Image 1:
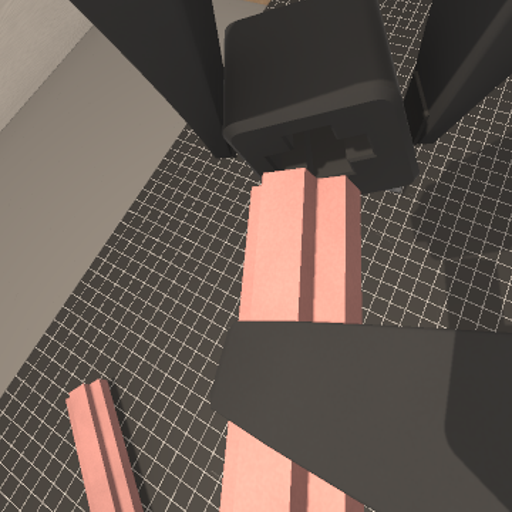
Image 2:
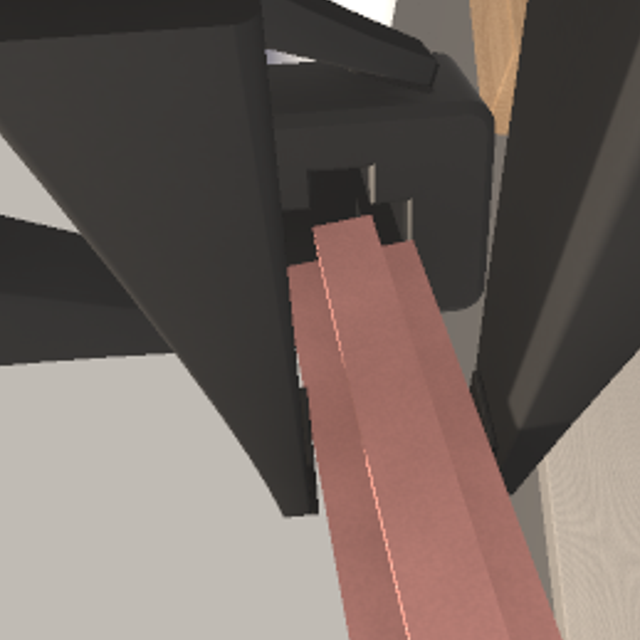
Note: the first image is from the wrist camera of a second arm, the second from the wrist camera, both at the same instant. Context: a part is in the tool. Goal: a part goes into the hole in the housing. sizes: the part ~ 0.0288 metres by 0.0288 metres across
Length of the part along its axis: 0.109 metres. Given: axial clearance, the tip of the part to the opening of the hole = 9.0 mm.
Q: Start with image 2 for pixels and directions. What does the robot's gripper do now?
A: Swing the part's tail end 9° closer to the camera, pivoting on its tip. Twist it 7° clockwise, as seen from its tail end. Move the part 5.9 mm closer to the camera. Then guide it straight in.

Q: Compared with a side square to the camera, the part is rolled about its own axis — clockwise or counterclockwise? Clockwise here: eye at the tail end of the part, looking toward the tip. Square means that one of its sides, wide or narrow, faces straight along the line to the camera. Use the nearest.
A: clockwise

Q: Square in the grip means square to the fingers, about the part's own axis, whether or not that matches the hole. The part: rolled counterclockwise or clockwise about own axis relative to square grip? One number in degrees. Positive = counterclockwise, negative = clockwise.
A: 6
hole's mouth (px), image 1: (321, 156)
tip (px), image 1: (305, 188)
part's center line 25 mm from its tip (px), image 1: (301, 277)
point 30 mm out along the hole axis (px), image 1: (332, 256)
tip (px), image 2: (351, 277)
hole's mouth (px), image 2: (343, 235)
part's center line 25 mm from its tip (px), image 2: (371, 350)
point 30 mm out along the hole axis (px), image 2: (357, 300)
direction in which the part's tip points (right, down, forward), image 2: [-0.16, -0.74, 0.66]
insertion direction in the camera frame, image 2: [-0.10, -0.64, 0.76]
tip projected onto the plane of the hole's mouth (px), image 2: (347, 259)
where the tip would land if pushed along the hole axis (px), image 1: (303, 161)

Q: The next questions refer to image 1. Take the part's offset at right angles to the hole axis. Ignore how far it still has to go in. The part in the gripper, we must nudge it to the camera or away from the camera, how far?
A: To the camera, 2.0 mm.
